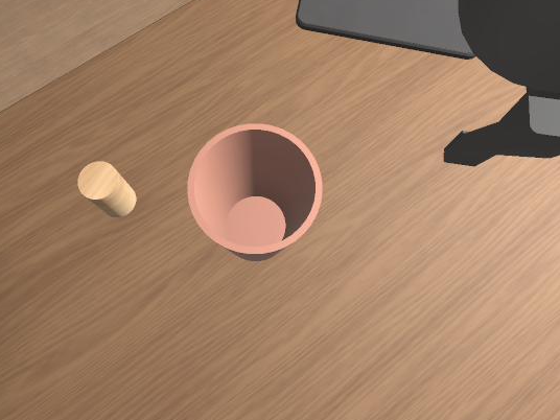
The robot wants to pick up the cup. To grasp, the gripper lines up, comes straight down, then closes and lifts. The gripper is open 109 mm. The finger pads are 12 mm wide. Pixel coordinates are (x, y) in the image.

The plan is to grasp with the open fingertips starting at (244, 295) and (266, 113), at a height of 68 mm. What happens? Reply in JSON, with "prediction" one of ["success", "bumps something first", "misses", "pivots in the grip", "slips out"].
{"prediction": "success"}
